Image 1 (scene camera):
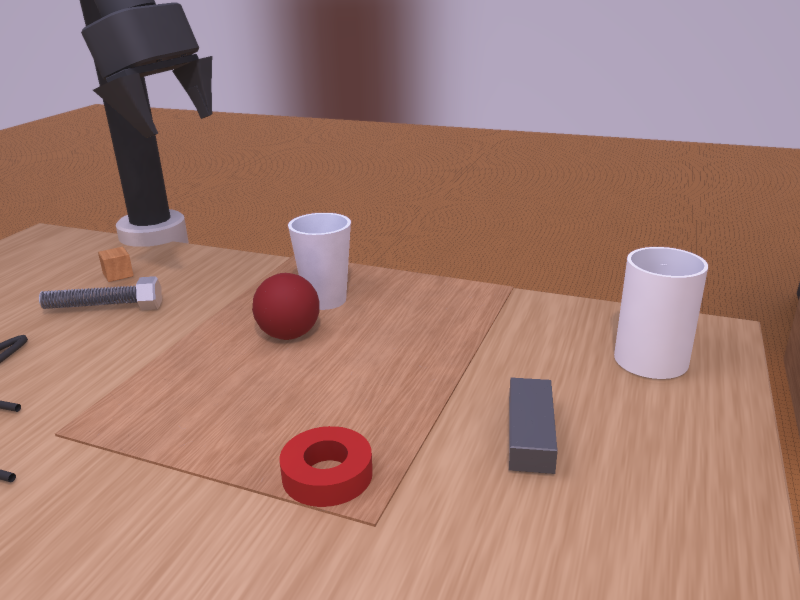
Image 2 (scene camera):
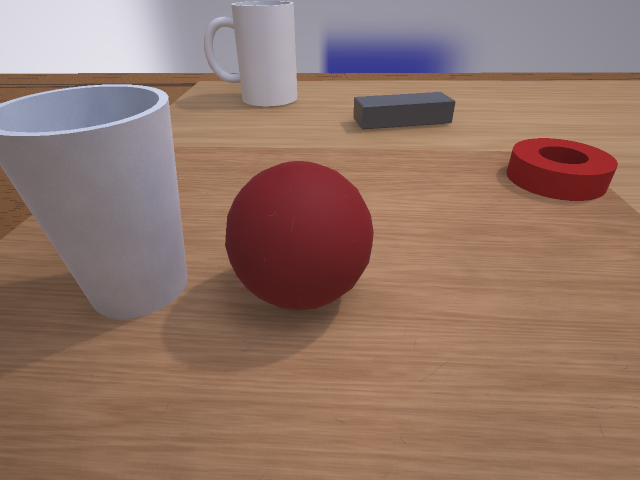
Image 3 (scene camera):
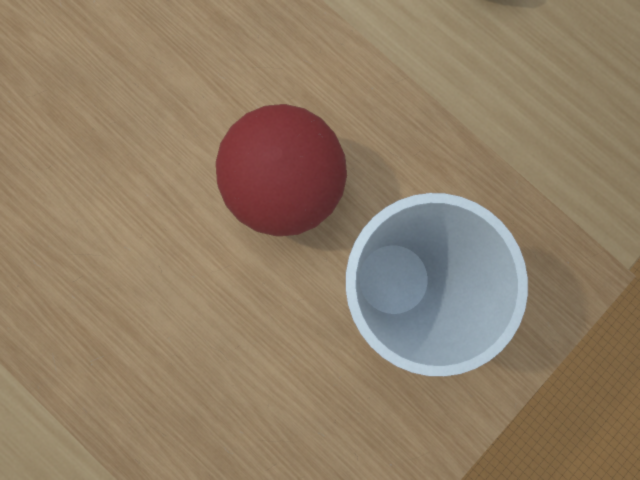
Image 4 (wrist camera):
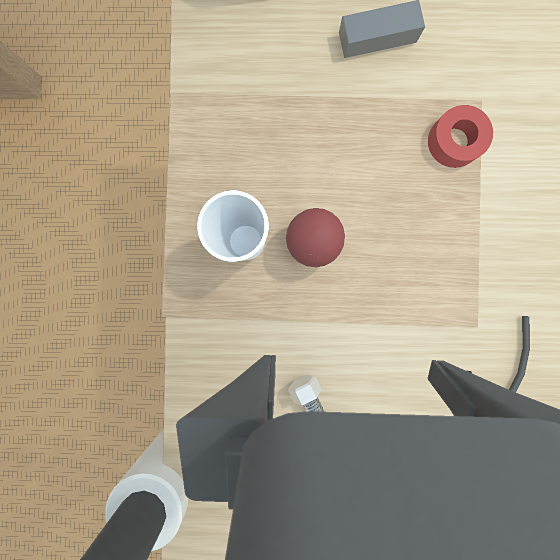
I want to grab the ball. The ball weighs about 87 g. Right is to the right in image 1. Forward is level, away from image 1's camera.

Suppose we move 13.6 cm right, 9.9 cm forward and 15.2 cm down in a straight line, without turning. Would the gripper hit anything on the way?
Yes
